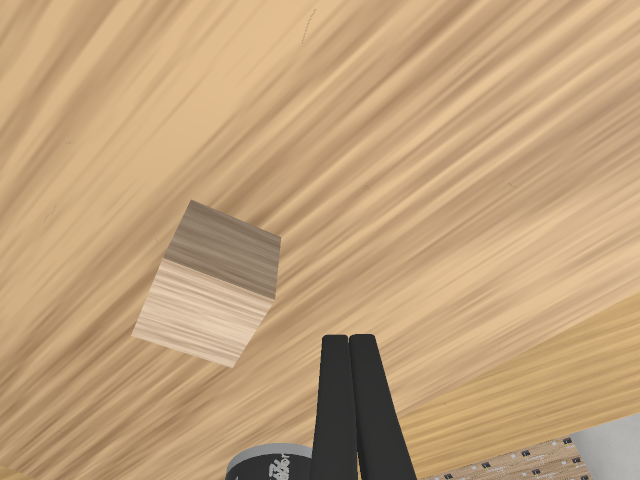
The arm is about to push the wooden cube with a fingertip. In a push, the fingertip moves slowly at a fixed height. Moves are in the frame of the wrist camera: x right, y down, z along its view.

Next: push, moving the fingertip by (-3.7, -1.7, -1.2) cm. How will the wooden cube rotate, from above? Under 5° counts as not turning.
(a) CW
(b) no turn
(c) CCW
c

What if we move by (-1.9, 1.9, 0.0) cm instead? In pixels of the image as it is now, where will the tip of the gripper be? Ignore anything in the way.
(282, 414)
